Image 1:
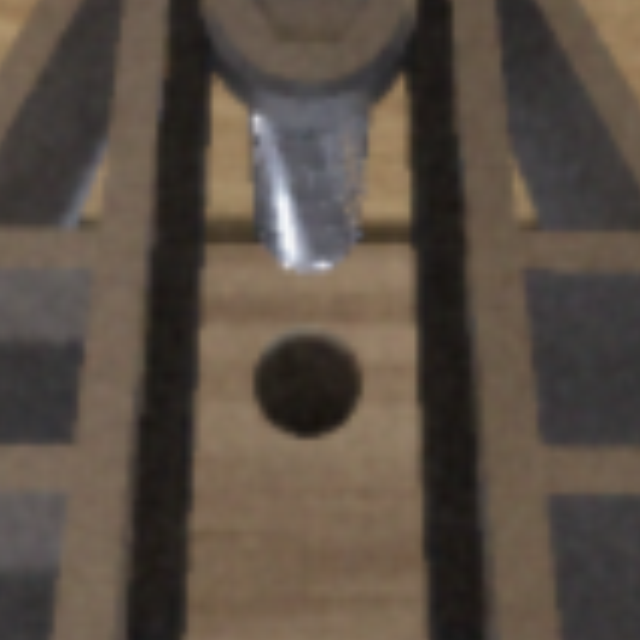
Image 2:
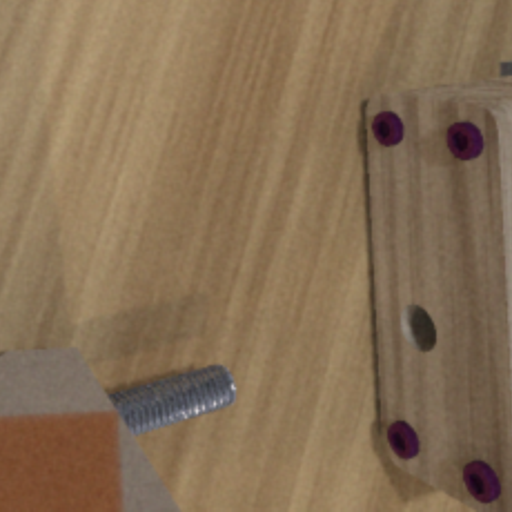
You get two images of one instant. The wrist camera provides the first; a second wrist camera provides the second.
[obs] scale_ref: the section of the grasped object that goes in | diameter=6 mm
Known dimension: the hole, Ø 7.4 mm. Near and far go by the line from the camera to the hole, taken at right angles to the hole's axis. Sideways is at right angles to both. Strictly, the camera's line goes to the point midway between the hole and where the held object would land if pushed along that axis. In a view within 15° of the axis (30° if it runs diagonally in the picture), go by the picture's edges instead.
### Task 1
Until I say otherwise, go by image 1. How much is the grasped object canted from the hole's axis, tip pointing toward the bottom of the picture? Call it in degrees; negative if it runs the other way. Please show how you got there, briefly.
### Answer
Tip at [308, 218]
30 mm back along its center line: [309, 30]
If it were straight, that would be at [309, 33]
The difference has a component of 2.7 px toward the top of the picture
At about 21.7 px/mm, that's 2.7 / 21.7 = 0.1 mm
Its tail end leans asin(0.1 / 30) = 0° that way
Answer: 0
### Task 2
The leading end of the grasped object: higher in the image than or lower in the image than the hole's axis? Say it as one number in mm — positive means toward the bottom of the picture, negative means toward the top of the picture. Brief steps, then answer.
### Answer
Tip at [308, 218], hole at [307, 381]
Gap along the axis ≈ 37.6 mm
Pushed straight in, it lands at [307, 371]
Its miss has a component of 10.0 px toward the top of the picture
Scale that way ≈ 15.25 px/mm
Offset = 10.0 / 15.25 = 0.7 mm
Answer: -0.7
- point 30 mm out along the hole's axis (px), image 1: [308, 266]
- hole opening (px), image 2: [418, 328]
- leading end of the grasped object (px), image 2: [224, 384]
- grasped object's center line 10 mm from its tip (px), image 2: [165, 402]
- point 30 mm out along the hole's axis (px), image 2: [270, 373]
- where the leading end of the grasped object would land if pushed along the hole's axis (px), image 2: [415, 326]
